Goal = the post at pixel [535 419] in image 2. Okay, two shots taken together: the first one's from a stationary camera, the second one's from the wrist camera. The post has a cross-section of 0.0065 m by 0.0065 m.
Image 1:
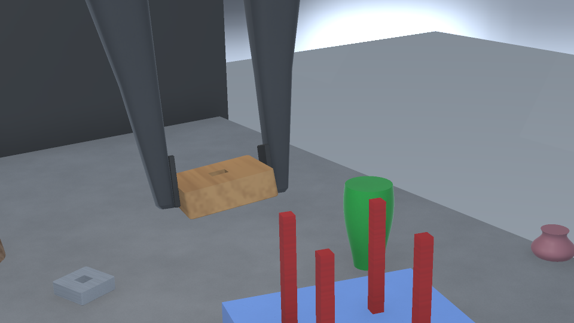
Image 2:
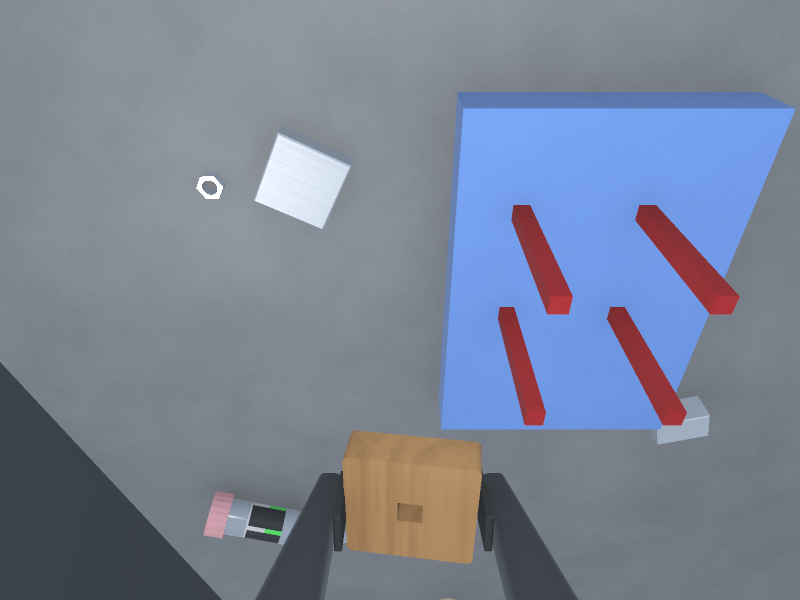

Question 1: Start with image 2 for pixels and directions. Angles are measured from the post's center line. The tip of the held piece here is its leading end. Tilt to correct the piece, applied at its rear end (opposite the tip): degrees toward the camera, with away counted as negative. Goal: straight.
-9°

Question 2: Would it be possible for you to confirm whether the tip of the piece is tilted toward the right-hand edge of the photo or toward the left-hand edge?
It is tilted toward the right-hand edge.

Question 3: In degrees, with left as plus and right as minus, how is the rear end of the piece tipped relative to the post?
+6°

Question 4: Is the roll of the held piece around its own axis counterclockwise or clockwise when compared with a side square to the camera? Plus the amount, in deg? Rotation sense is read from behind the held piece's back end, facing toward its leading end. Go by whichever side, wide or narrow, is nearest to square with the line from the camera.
Counterclockwise, 4 degrees

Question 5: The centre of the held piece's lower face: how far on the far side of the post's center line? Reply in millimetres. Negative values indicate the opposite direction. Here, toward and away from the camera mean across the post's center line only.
-12.9

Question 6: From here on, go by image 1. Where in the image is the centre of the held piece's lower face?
[223, 198]

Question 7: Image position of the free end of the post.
[324, 252]

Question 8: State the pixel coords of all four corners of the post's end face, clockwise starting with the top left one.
[315, 250], [328, 248], [334, 253], [320, 256]

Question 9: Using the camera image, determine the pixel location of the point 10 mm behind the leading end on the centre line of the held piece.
[218, 175]

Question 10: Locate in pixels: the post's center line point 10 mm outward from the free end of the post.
[324, 231]

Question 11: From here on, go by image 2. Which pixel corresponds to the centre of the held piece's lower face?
[413, 483]

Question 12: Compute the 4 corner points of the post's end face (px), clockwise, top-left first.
[527, 412], [546, 412], [543, 425], [524, 425]

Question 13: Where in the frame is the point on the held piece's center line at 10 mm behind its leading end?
[410, 510]

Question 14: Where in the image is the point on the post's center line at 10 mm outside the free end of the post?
[541, 441]

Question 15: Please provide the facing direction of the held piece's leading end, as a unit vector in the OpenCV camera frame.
[0.13, -0.47, 0.87]

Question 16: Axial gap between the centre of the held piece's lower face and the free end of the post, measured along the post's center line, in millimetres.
29.8 mm

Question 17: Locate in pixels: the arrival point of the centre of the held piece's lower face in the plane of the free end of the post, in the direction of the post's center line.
[411, 409]

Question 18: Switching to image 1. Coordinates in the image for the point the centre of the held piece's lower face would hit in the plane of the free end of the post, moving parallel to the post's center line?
[226, 263]

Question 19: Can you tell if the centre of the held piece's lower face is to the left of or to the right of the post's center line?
Left

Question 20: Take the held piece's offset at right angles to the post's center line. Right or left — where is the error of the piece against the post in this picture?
Left
